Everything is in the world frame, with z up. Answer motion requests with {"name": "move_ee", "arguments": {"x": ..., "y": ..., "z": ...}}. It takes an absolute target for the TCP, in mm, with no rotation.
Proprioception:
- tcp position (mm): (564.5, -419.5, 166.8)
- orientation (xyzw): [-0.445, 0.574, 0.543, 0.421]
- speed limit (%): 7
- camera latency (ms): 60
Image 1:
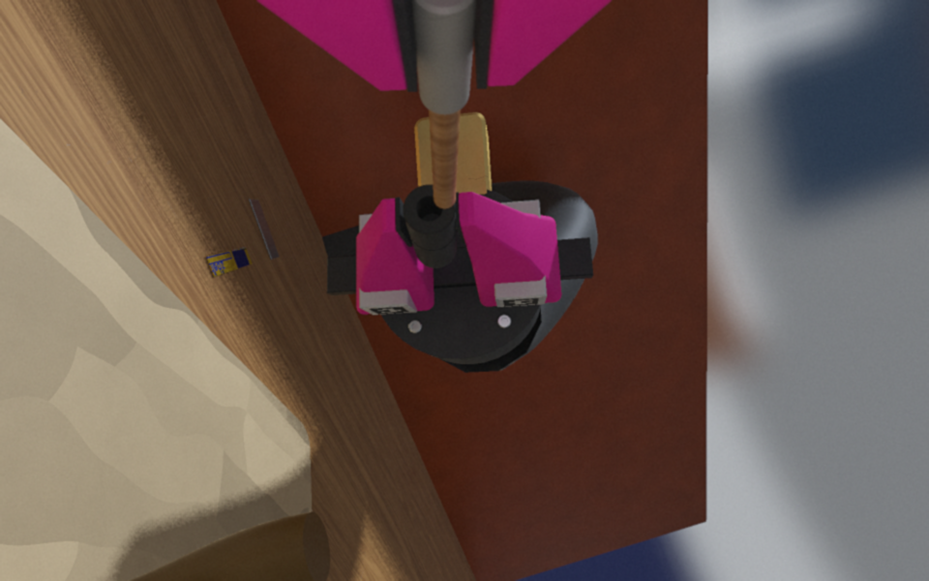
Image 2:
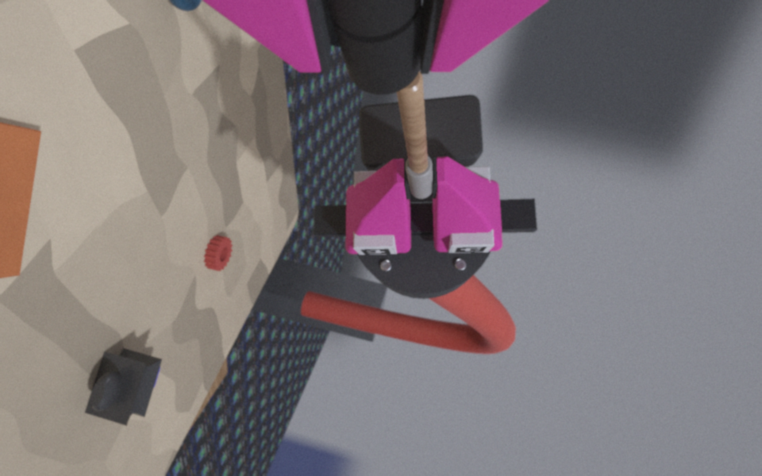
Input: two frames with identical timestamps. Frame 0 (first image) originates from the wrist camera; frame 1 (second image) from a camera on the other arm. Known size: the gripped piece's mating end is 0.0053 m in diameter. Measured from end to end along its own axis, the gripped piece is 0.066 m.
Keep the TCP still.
{"name": "move_ee", "arguments": {"x": 564.5, "y": -419.5, "z": 166.8}}
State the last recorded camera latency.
60 ms
